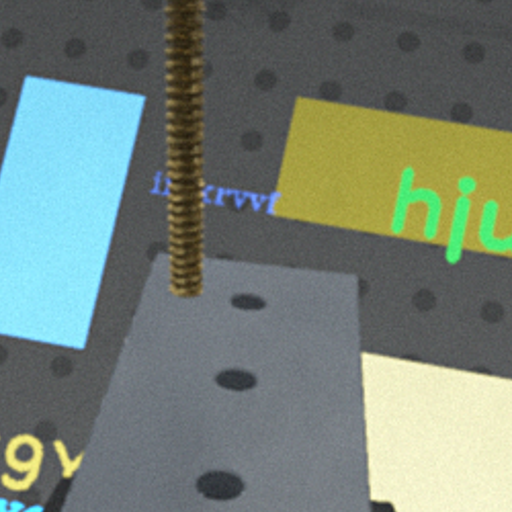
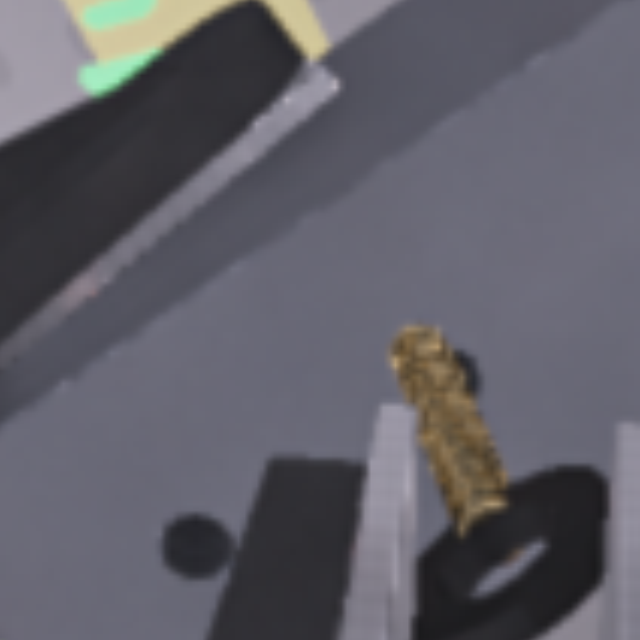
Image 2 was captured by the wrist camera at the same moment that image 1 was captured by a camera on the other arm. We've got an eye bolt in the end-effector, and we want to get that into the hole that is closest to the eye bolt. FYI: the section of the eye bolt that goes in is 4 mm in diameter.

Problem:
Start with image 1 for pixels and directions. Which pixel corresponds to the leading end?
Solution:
(186, 291)
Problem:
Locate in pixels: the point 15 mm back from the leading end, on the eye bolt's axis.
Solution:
(185, 144)
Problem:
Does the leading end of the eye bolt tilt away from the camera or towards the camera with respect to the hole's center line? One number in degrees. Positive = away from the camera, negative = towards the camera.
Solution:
-3
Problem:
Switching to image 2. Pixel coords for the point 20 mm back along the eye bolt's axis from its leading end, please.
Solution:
(463, 458)
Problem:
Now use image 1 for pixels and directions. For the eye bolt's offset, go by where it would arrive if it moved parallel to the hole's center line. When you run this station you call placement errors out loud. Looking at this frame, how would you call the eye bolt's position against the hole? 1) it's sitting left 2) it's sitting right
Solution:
1
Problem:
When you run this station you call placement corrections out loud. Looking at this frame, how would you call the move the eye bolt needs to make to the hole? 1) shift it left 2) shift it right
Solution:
2
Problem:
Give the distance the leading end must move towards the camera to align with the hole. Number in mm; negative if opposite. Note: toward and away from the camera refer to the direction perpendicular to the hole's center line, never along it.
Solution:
1.7
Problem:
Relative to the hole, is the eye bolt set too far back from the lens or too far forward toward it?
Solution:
Too far back from the lens, 1.7 mm.
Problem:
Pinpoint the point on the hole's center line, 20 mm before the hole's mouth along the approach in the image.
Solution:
(245, 207)
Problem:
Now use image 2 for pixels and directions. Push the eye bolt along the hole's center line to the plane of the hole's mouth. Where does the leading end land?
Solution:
(405, 302)
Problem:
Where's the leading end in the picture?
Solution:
(419, 352)
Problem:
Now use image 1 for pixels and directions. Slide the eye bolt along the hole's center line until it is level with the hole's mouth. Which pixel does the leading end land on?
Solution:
(185, 368)
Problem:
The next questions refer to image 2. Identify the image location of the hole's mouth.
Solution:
(443, 383)
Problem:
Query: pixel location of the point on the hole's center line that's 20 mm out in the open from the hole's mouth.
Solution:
(476, 498)
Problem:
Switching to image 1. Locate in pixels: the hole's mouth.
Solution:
(236, 378)
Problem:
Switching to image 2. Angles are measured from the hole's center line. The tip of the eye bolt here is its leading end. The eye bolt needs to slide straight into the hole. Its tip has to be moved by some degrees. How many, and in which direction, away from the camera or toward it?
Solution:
2 degrees, toward the camera.
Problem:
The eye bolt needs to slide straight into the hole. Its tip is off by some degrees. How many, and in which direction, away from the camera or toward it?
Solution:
2 degrees, away from the camera.
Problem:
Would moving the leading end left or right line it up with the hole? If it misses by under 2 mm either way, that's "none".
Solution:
none
